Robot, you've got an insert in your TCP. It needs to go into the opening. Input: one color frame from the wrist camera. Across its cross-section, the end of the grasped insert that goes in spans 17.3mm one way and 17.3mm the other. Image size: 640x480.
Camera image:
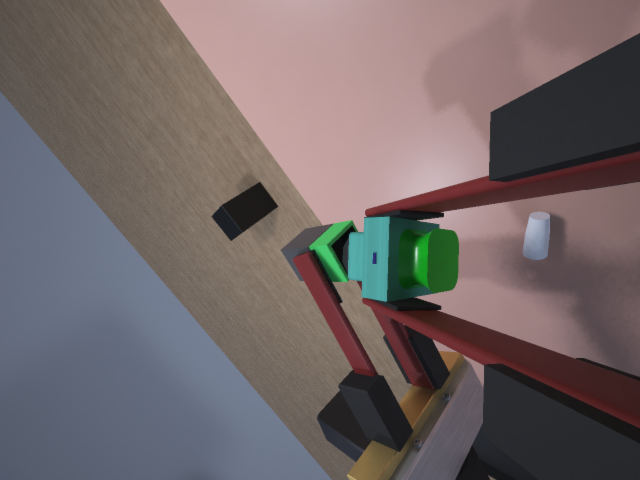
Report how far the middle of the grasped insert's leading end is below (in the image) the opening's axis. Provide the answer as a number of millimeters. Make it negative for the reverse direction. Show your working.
Leading end at (347, 254), opening at (350, 250)
Gap along the axis ≈ 5.0 mm
Pushed straight in, it lands at (340, 255)
Its miss has a component of 3.9 px down in the image
Scale that way ≈ 1.92 px/mm
Offset = 3.9 / 1.92 = 2.0 mm
Answer: 2.0
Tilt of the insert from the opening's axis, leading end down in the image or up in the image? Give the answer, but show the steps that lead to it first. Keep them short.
Leading end at (347, 254)
30 mm back along its center line: (400, 257)
If it were straight, that would be at (397, 251)
The difference has a component of 6.7 px down in the image
At about 2.34 px/mm, that's 6.7 / 2.34 = 2.9 mm
Its back end leans asin(2.9 / 30) = 6° that way, so its leading end points up in the image
Answer: Up
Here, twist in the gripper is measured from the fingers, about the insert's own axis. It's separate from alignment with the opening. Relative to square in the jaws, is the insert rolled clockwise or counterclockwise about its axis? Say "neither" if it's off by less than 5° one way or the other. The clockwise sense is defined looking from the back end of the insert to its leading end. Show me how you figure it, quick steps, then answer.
Across its leading end, its midline runs from (347, 262) to (347, 247)
Square in the fingers, that would run from (347, 262) to (347, 247)
So it's rolled about 0°
Answer: neither
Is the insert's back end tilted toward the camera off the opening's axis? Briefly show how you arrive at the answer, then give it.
Leading end at (347, 254)
30 mm back along its center line: (400, 257)
If it were straight, that would be at (397, 251)
The difference has a component of 2.5 px away from the camera
At about 1.41 px/mm, that's 2.5 / 1.41 = 1.8 mm
Its back end leans asin(1.8 / 30) = 3° that way, so its leading end points toward the camera
Answer: No
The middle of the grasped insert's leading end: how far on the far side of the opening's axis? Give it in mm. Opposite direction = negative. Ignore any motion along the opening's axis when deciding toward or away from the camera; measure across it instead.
-7.2
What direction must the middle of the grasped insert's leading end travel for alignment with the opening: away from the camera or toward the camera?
Away
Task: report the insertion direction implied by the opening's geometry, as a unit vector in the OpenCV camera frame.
[-0.64, 0.08, 0.77]
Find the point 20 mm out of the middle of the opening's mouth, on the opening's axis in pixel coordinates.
(380, 248)
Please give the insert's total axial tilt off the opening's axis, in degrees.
6°
